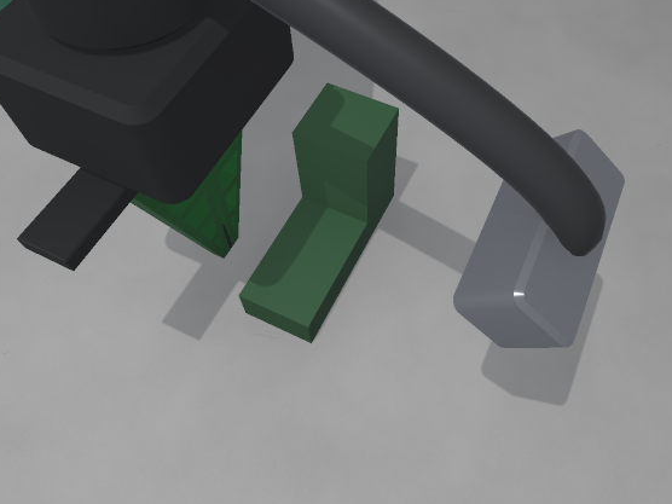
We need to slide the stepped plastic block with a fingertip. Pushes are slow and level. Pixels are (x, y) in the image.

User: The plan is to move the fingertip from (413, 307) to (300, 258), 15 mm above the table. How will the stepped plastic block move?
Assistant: It slides, and turns clockwise by about 25° (seen from above).
